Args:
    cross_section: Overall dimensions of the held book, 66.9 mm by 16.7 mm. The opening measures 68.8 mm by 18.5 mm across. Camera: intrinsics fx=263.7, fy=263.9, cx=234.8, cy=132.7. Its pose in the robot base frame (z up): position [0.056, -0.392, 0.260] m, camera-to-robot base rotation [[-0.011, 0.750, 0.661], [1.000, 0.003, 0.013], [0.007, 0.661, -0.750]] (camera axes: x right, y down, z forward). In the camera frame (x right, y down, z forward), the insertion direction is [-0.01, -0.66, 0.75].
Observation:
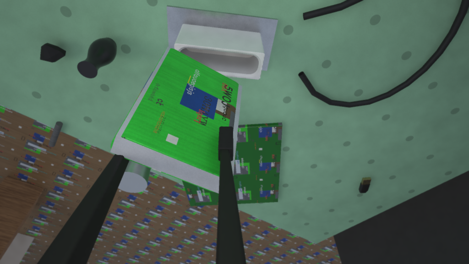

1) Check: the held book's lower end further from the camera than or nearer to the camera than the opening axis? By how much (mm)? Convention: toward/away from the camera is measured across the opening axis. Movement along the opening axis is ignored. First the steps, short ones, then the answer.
Leading end at [202, 73], opening at [219, 62]
Gap along the axis ≈ 17.1 mm
Pushed straight in, it lands at [204, 64]
Its miss has a component of 3.8 px further from the camera
Scale that way ≈ 1.07 px/mm
Offset = 3.8 / 1.07 = 3.6 mm
=> 3.6 mm further
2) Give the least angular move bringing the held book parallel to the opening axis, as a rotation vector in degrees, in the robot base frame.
[-5, -2, 0]
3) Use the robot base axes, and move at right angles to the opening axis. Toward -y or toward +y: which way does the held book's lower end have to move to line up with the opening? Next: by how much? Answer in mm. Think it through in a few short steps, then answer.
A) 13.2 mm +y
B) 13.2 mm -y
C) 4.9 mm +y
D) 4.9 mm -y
Move to the right ≈ 12.7 mm, along [0.17, 0.99, 0.00]
Move further from the camera ≈ -3.6 mm, along [0.99, -0.17, 0.00]
y: 12.7 × 0.99 + -3.6 × -0.17 = 13.2 mm
=> A
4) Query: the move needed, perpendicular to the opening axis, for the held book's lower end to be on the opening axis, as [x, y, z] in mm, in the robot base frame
[-1.4, 13.1, 0.0]
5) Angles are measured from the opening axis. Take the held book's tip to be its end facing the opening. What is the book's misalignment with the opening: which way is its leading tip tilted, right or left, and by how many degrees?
Right, 4 degrees
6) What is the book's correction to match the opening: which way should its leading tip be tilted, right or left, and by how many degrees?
Left, 4 degrees
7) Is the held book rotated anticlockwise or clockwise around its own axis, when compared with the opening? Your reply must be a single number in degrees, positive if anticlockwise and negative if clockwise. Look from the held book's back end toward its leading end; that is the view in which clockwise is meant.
-23
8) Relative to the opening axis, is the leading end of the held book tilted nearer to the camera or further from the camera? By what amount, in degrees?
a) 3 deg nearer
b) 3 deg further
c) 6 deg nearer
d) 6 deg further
a
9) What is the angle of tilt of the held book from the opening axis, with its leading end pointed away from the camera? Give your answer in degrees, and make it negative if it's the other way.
-3
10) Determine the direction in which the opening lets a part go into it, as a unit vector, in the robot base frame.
[0.00, 0.00, -1.00]
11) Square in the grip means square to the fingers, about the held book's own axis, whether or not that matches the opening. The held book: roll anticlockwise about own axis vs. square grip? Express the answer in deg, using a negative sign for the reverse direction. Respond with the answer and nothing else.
-28
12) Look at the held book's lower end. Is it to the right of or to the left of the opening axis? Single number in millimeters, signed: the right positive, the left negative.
-12.7
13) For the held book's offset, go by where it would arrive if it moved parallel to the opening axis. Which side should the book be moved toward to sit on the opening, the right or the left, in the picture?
right
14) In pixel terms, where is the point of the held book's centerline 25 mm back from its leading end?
[196, 91]
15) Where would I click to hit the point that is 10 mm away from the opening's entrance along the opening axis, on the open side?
[218, 68]
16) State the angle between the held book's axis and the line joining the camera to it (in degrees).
33
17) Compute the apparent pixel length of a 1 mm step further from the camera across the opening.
1.1
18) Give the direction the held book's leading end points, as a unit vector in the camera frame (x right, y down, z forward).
[0.07, -0.68, 0.73]
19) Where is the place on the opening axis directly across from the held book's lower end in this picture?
[218, 72]
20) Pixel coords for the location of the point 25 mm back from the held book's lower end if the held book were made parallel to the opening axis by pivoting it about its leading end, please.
[199, 90]
